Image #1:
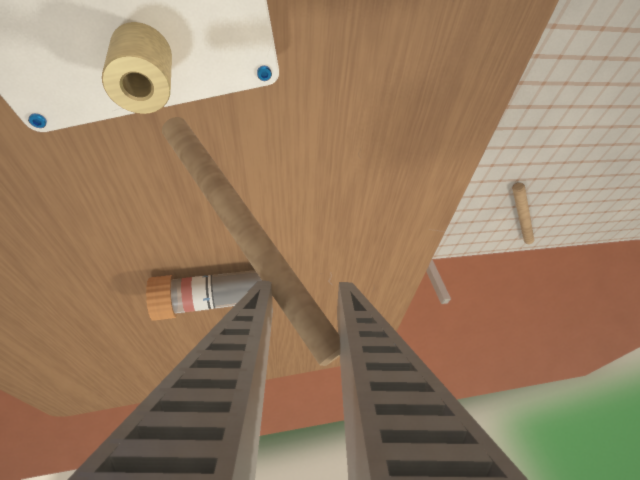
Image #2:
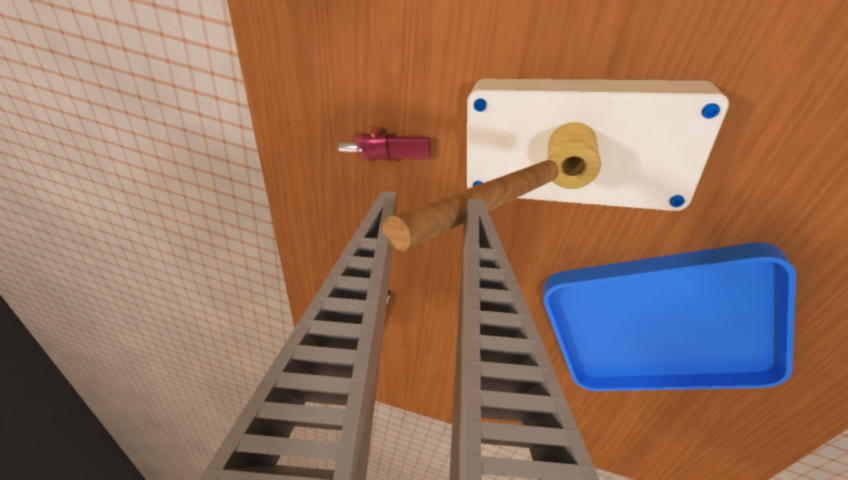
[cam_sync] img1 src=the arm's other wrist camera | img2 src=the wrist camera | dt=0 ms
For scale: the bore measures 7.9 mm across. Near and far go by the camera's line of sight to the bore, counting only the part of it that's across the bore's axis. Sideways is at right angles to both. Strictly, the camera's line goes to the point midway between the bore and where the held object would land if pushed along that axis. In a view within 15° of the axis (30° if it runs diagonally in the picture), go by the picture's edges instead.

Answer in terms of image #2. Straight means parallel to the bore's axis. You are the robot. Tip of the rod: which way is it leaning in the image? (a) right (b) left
a

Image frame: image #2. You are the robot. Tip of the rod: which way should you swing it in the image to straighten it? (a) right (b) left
b

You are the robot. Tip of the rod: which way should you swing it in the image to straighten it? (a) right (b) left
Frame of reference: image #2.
b

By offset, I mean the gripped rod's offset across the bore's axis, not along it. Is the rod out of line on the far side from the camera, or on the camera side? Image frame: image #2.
On the camera side, 6.7 mm.

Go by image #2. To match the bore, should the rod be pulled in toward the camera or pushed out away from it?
Pushed out

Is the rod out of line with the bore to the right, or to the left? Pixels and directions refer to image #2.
left

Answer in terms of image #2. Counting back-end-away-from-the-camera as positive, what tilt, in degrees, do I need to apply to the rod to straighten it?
18.5 degrees
